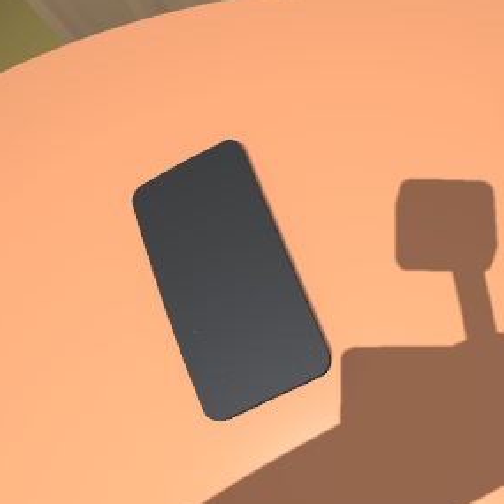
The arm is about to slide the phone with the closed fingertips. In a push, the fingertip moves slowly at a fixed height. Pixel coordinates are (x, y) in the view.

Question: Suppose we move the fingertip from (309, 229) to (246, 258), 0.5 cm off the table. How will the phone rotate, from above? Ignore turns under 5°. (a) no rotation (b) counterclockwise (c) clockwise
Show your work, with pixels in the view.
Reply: In the view, it goes mostly left.
The center of mass is at (221, 271).
The push's line passes through the center of mass.
Pushing left, through the center of mass, slides it with almost no turn.
Answer: a
